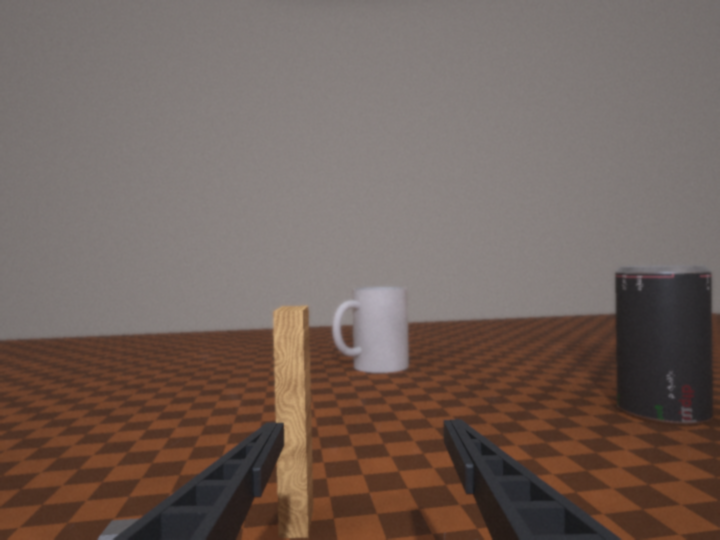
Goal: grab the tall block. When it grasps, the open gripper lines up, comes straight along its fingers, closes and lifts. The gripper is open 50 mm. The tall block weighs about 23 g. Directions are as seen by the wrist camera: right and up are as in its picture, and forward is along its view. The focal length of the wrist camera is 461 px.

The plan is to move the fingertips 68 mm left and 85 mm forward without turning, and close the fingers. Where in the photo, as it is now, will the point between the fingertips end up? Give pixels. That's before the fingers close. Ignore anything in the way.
[226, 372]

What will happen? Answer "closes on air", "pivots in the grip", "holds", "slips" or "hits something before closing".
hits something before closing

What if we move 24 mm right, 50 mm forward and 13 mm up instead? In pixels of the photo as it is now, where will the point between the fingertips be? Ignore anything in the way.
[418, 360]

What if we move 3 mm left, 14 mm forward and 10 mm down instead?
[355, 445]

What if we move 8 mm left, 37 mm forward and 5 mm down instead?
[341, 413]

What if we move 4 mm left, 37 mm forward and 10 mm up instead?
[351, 373]

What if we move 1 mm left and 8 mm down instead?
[361, 457]

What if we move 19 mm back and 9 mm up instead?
[364, 423]
